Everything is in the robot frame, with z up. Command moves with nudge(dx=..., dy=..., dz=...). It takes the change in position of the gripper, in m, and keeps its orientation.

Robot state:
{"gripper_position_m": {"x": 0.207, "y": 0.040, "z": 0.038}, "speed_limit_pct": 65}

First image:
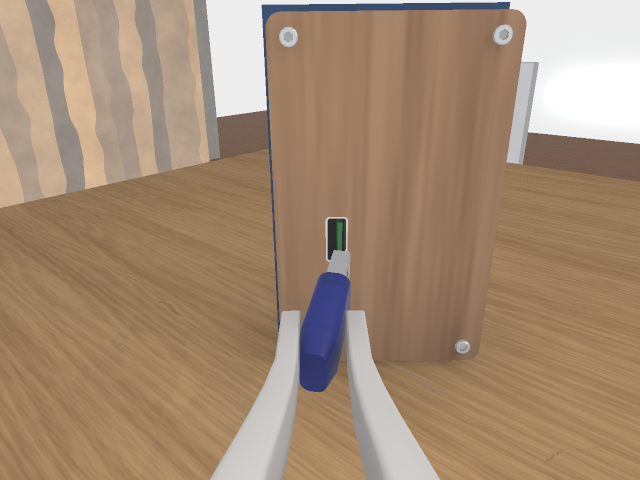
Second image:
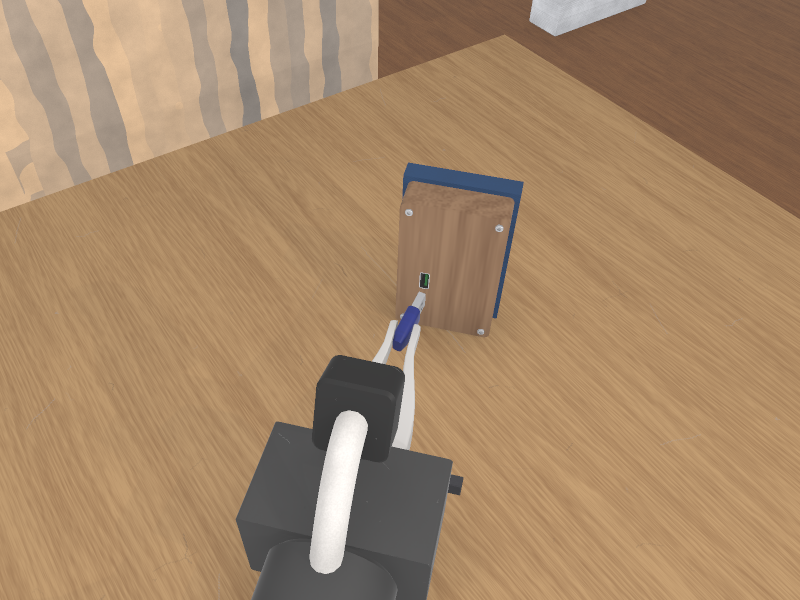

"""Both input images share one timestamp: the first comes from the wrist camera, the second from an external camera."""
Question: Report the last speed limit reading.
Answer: 65%
